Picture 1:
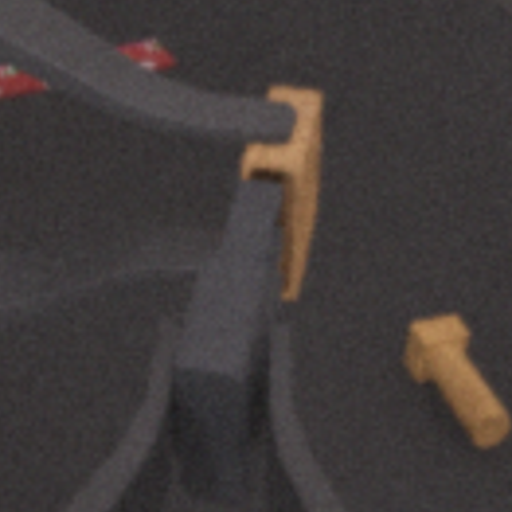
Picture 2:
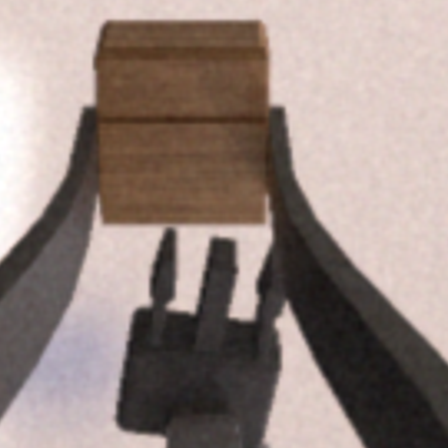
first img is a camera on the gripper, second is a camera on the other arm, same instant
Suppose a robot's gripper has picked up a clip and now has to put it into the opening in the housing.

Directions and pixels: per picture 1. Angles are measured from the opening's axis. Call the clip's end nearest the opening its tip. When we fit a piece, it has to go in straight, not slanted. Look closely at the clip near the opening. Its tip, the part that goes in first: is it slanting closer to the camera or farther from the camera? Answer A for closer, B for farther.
A
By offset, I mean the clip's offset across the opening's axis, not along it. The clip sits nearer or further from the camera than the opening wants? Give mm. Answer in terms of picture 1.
Nearer, 7.0 mm.
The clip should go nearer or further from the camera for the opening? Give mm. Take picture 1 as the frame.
Further, 7.0 mm.
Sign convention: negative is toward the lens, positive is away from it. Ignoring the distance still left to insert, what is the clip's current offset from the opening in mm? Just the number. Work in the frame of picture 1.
-7.0
